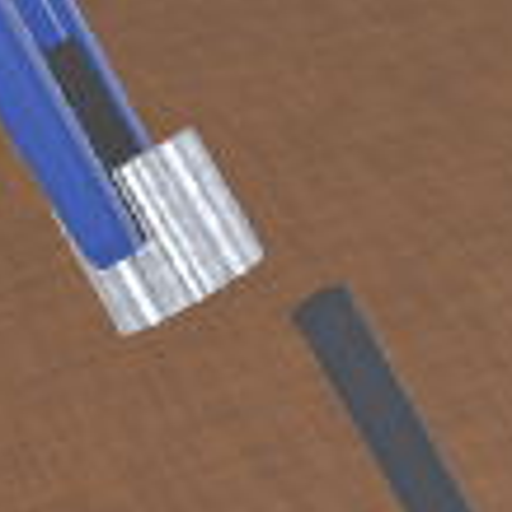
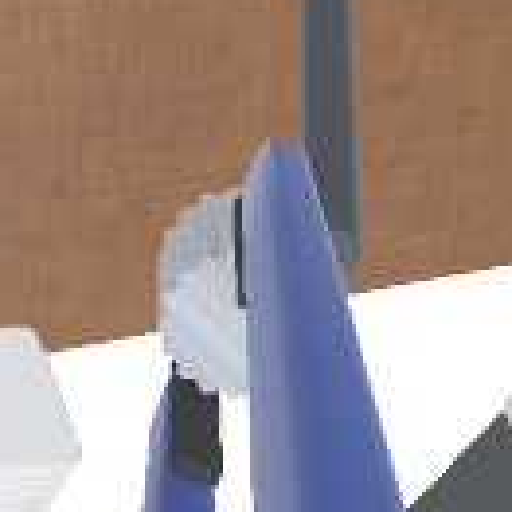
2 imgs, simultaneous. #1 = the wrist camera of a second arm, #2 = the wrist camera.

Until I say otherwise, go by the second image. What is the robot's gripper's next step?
Tilt the gripped dial's back end 3° to the left and 14° further from the camera, pivoting on its leading end. Move the gripped dial 8.9 mm to the right and 3.9 mm further from the camera. Then push it straight on.
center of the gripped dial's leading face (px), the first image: (193, 294)
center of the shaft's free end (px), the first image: (318, 303)
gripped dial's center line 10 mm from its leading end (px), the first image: (138, 199)
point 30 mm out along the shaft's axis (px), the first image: (159, 25)
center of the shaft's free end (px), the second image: (331, 251)
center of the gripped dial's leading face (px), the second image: (238, 259)
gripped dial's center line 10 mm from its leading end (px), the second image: (241, 308)
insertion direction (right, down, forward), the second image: [0.04, -0.56, 0.83]
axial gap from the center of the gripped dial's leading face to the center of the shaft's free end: 6.1 mm
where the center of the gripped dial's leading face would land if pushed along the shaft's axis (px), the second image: (239, 219)
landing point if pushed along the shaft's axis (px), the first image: (225, 347)

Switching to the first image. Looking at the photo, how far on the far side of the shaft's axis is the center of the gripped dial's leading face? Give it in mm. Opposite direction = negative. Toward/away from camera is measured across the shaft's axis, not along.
2.2

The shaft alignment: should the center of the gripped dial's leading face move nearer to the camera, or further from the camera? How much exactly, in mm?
nearer, 2.2 mm
